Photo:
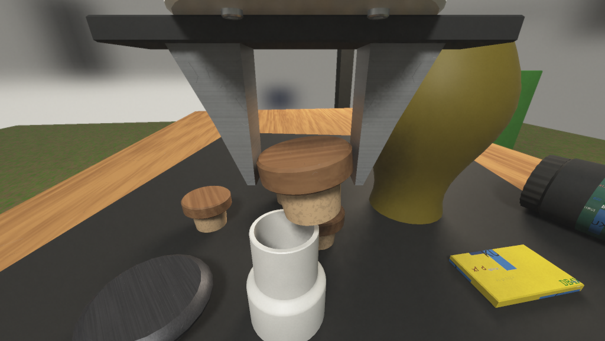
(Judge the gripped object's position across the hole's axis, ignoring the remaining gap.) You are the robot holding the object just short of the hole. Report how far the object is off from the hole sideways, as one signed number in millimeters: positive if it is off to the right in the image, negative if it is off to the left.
+12.2 mm
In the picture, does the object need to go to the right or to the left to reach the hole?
It needs to go to the left.
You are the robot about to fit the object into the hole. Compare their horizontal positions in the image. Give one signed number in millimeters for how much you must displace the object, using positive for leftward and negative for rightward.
+12.2 mm
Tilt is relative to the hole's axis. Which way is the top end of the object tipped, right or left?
It's tipped left.
